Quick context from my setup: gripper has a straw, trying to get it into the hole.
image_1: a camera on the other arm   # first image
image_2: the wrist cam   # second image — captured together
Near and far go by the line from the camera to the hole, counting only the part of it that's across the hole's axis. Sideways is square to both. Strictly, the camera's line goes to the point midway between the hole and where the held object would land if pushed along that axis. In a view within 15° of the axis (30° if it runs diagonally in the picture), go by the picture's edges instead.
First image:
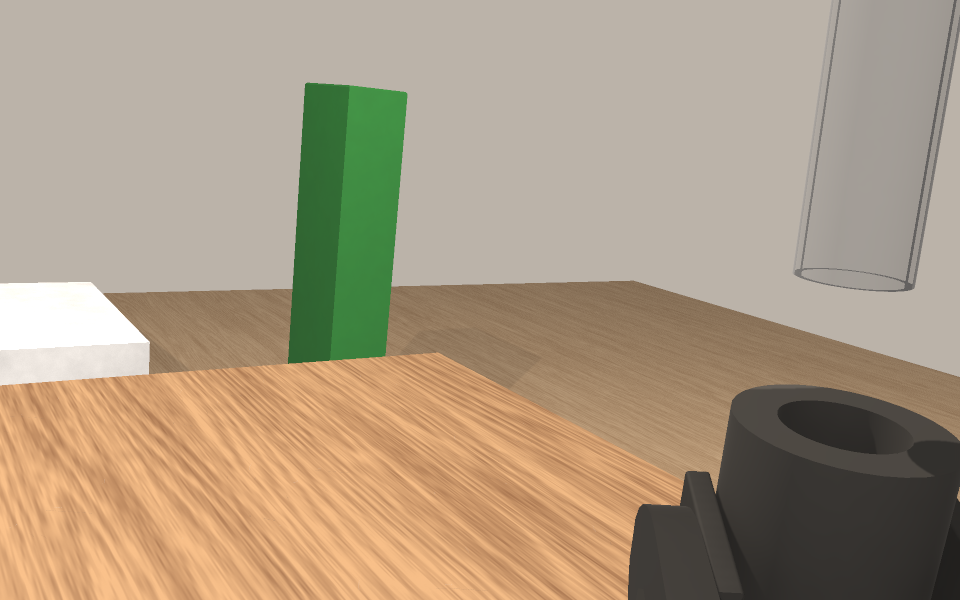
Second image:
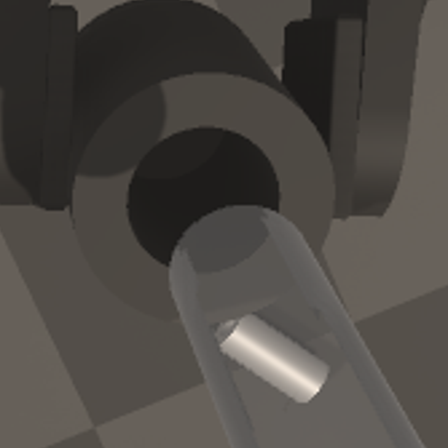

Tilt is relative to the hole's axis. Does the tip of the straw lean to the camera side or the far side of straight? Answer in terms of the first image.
It leans to the camera side, by 2.1°.
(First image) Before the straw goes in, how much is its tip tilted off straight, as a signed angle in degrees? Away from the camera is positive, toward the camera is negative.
-2.1°
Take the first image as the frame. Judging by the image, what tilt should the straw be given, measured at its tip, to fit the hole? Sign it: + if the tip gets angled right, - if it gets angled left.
-2.4°
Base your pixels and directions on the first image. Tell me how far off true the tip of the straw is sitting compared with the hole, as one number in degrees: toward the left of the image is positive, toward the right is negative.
-2.4°
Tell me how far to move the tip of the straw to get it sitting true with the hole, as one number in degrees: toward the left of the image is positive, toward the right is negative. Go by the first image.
2.4°
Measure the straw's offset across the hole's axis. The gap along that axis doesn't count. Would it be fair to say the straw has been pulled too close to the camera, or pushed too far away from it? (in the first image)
pushed
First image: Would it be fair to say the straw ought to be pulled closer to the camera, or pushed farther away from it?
pulled
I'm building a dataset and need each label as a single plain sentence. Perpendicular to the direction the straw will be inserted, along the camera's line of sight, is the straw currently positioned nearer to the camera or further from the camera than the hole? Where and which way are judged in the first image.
It is positioned further from the camera.
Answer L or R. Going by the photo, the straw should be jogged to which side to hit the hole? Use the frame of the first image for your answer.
R
